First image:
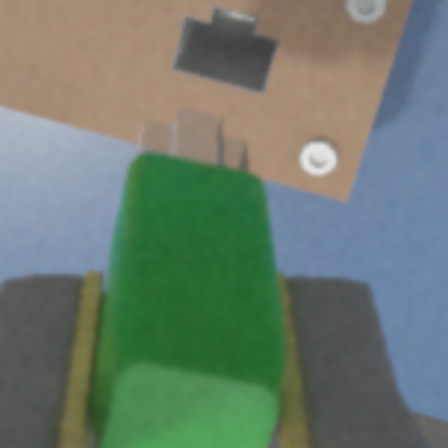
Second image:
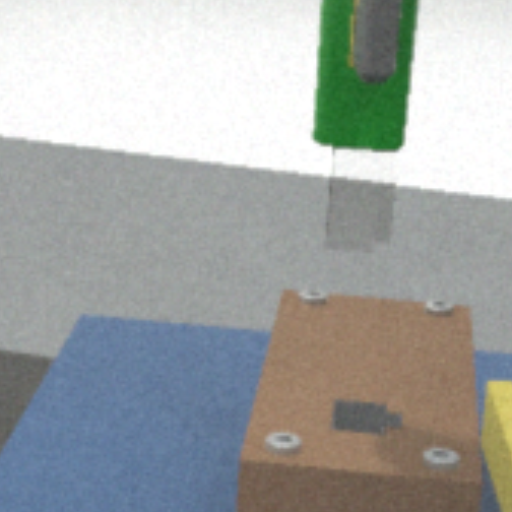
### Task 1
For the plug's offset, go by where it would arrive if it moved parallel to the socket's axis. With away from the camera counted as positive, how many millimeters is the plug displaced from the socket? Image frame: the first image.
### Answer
3.4 mm
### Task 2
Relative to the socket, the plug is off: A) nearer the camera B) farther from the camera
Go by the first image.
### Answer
B
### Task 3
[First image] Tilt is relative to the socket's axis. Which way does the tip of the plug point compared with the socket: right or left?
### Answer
Left
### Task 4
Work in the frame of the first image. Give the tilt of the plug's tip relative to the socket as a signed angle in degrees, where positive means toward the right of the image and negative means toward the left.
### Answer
-8°
